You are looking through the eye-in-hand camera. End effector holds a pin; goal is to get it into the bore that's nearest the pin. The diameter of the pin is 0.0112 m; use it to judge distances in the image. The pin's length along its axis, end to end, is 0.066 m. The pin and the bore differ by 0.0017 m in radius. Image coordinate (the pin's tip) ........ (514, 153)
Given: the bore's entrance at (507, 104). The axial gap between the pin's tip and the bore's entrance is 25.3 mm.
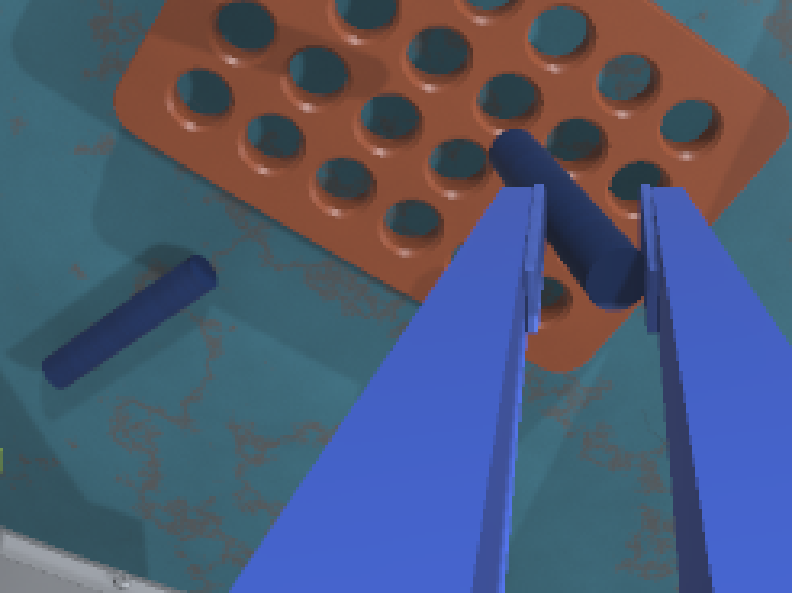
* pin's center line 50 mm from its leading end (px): (588, 242)
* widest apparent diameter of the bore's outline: 61 px
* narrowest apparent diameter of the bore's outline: 56 px
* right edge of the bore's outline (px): (537, 99)
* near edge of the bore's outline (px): (503, 76)
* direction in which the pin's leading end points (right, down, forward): [-0.32, -0.30, 0.90]
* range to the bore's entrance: 24.7 cm
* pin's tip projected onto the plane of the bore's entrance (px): (506, 106)
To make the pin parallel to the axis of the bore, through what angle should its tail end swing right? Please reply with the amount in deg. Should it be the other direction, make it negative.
-12
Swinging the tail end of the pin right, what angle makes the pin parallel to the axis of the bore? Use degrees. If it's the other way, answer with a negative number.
-12
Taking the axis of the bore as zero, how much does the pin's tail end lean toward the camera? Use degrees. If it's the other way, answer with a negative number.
6
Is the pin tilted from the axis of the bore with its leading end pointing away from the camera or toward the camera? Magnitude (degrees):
away, 6 degrees
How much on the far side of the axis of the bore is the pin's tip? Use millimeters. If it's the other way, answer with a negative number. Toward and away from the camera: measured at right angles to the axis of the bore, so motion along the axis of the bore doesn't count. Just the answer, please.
0.4
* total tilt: 13 degrees
